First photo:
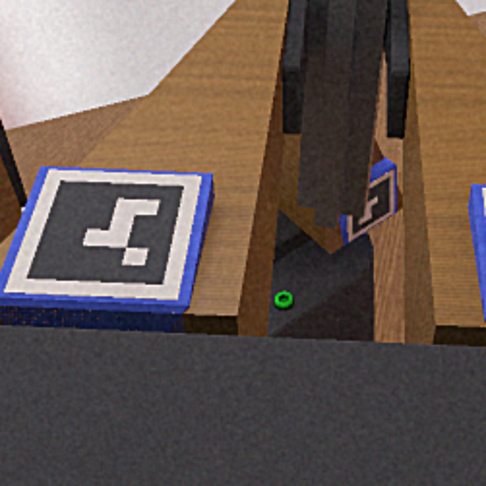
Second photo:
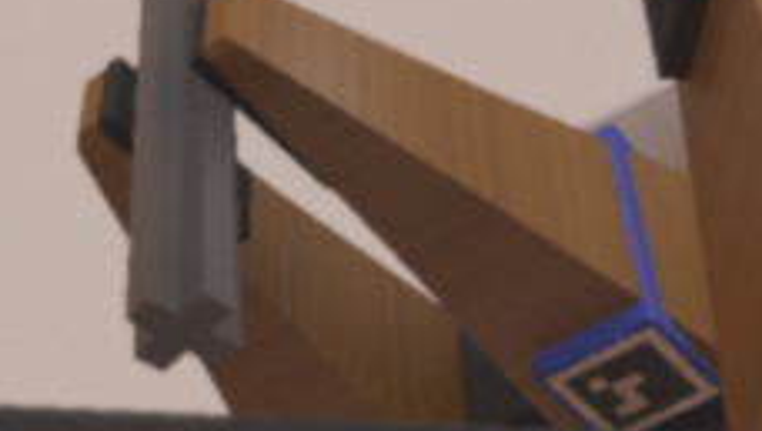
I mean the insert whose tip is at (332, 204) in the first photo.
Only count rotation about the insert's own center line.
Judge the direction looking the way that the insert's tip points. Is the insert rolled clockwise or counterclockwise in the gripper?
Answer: Clockwise
